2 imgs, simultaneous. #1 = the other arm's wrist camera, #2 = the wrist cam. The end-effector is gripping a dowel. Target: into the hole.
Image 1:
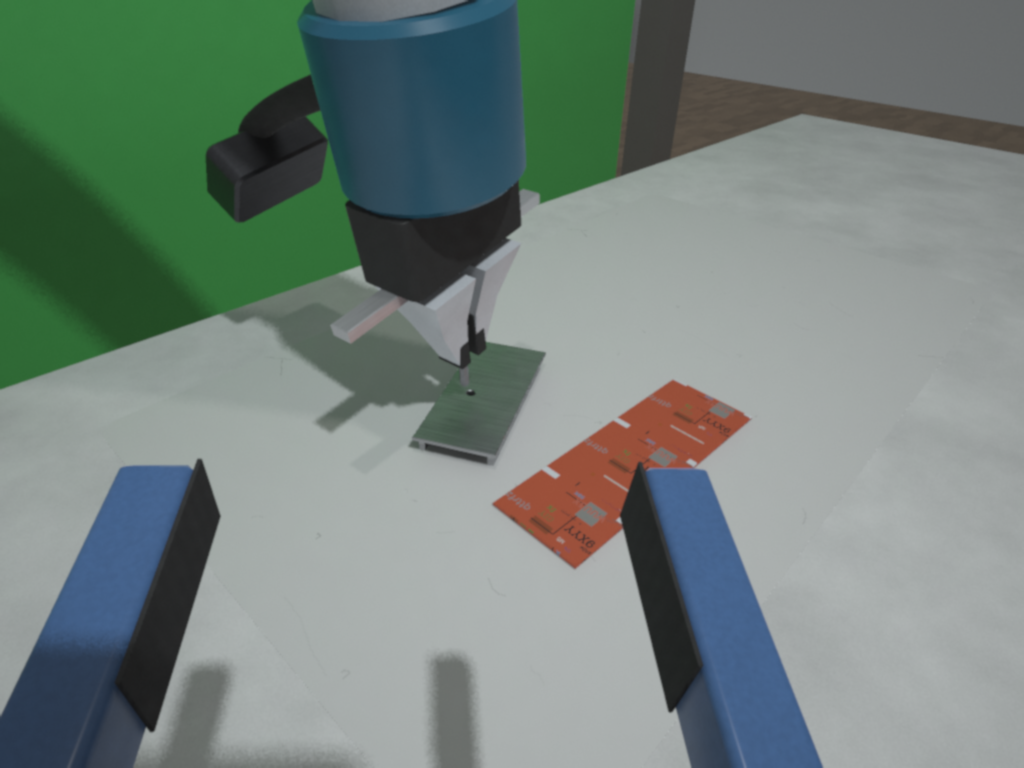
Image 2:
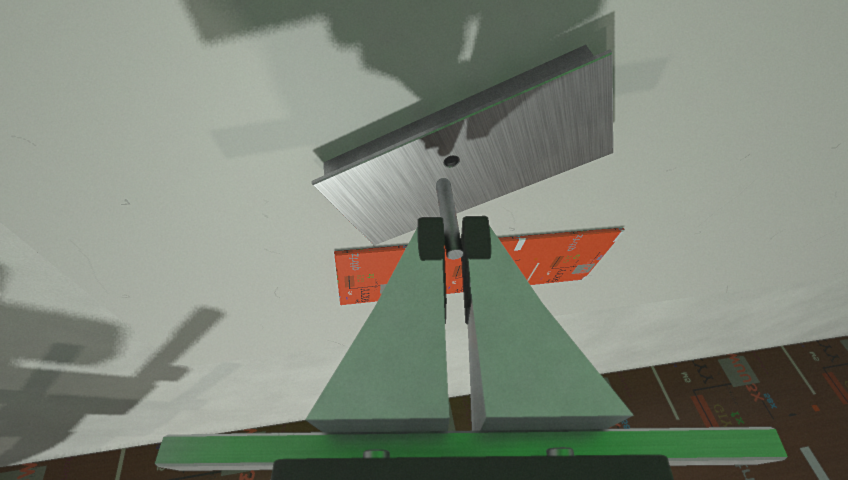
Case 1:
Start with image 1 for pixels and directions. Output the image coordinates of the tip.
(465,385)
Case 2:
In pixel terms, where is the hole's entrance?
(470,392)
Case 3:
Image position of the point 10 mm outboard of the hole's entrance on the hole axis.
(470,377)
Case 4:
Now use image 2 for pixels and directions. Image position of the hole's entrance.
(451,161)
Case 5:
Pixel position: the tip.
(442,180)
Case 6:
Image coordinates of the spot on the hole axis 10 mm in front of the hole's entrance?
(458,184)
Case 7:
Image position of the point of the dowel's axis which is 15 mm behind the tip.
(448,217)
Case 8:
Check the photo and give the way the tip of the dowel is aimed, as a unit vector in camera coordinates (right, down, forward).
[-0.10, -0.82, 0.56]
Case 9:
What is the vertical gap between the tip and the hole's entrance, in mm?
7.3
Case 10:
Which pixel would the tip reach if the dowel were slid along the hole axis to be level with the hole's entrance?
(437,163)
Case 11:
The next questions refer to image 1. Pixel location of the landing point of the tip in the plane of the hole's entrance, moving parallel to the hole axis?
(465,396)
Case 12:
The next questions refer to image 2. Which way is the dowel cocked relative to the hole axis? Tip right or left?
Right
